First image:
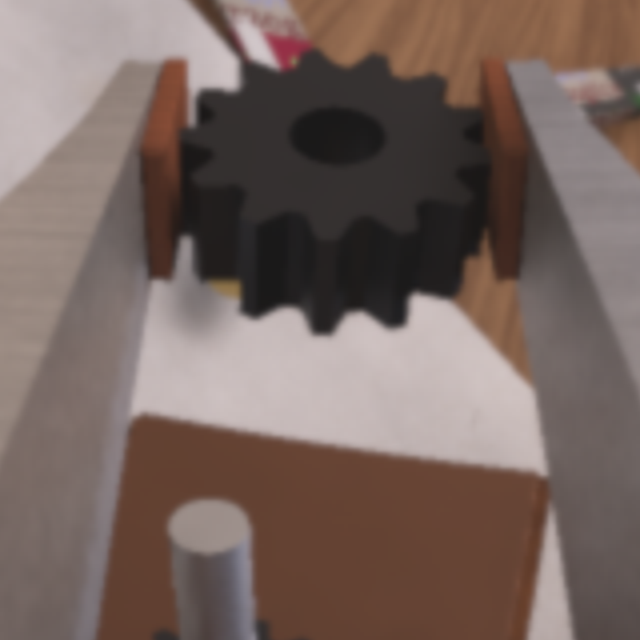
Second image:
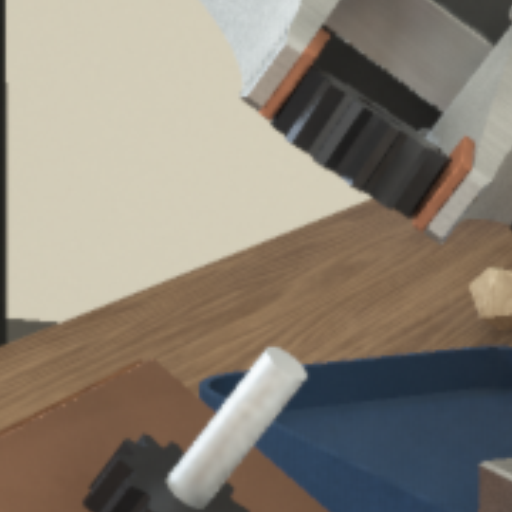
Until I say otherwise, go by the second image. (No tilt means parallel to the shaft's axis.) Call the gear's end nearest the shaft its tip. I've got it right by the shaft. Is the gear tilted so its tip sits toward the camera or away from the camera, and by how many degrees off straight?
Tip toward the camera, 9°
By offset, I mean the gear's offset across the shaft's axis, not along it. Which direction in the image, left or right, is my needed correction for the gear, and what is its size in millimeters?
Right, 12.4 mm
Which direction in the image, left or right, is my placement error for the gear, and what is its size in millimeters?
Left, 12.4 mm
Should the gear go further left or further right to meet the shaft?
right
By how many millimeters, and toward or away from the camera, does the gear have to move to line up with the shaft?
5.8 mm away from the camera.
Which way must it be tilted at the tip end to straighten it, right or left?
left
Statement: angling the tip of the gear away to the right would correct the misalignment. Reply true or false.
false
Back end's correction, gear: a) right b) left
a
